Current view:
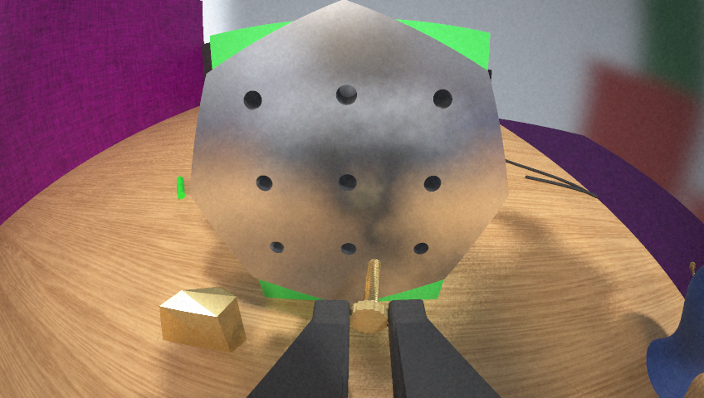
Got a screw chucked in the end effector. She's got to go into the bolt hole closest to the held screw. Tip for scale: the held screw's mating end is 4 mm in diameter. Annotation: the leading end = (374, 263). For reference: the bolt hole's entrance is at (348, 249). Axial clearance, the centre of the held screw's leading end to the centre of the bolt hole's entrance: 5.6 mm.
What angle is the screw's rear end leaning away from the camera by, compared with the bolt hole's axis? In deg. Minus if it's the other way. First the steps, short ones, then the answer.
Leading end at (374, 263)
20 mm back along its center line: (369, 314)
If it were straight, that would be at (378, 319)
The difference has a component of 4.1 px closer to the camera
At about 2.25 px/mm, that's 4.1 / 2.25 = 1.8 mm
Its rear end leans asin(1.8 / 20) = 5° that way, so its leading end points farther from the camera
=> -5

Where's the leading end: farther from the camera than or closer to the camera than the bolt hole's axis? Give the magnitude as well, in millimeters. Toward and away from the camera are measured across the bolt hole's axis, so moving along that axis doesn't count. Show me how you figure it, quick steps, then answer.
Leading end at (374, 263), bolt hole at (348, 249)
Gap along the axis ≈ 5.6 mm
Pushed straight in, it lands at (373, 251)
Its miss has a component of 3.2 px farther from the camera
Scale that way ≈ 2.37 px/mm
Offset = 3.2 / 2.37 = 1.4 mm
=> 1.4 mm farther

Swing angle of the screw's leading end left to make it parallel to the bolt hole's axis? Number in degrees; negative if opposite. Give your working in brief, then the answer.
Leading end at (374, 263)
20 mm back along its center line: (369, 314)
If it were straight, that would be at (378, 319)
The difference has a component of 9.3 px left
At about 4.09 px/mm, that's 9.3 / 4.09 = 2.3 mm
Its rear end leans asin(2.3 / 20) = 7° that way, so its leading end points right
=> 7

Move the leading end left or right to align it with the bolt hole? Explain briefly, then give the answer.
Leading end at (374, 263), bolt hole at (348, 249)
Gap along the axis ≈ 5.6 mm
Pushed straight in, it lands at (373, 251)
Its miss has a component of 25.2 px right
Scale that way ≈ 3.17 px/mm
Offset = 25.2 / 3.17 = 7.9 mm
=> Left
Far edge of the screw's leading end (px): (374, 269)
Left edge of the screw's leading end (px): (368, 263)
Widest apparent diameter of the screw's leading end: 13 px
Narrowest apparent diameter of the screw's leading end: 10 px
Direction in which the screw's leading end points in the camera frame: [0.13, -0.44, 0.89]
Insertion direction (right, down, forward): [0.01, -0.52, 0.85]
